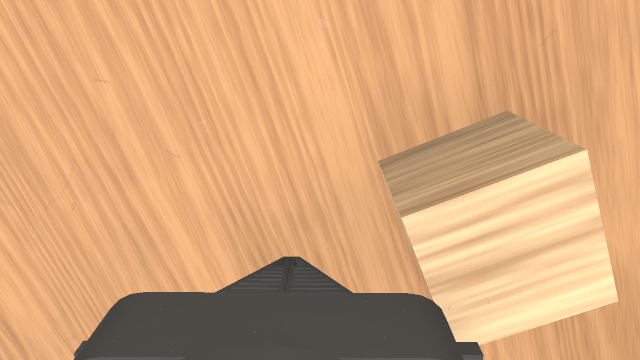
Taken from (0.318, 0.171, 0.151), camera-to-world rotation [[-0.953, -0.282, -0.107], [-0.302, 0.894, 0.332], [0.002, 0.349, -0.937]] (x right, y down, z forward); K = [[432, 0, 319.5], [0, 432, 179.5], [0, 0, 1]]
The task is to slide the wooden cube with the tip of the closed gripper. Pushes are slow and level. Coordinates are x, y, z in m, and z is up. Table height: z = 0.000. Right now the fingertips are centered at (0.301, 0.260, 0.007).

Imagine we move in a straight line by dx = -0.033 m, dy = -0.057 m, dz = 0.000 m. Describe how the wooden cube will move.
It slides, and turns clockwise by about 25° (seen from above).

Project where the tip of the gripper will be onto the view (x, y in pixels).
(429, 157)
